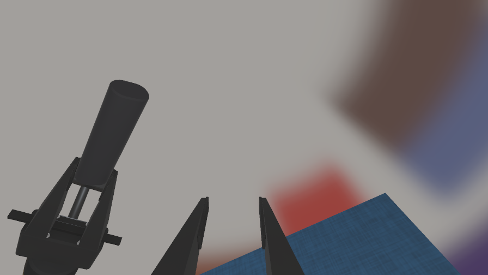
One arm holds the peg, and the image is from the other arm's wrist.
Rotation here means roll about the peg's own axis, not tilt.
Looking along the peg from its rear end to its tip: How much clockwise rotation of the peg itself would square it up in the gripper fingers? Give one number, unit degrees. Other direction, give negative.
-21
